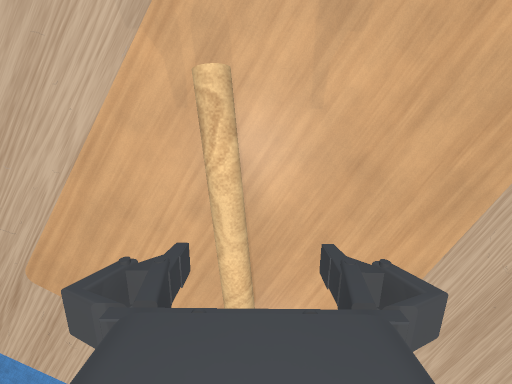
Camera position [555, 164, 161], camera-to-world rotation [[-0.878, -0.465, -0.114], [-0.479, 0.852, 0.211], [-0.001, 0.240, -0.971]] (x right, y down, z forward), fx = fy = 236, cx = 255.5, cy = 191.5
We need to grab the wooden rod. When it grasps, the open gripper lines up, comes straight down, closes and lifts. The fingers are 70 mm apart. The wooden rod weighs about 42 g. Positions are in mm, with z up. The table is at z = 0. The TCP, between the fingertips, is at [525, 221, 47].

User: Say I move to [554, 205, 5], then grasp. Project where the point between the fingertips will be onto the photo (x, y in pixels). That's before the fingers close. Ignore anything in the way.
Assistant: [229, 189]

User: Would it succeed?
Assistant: Yes
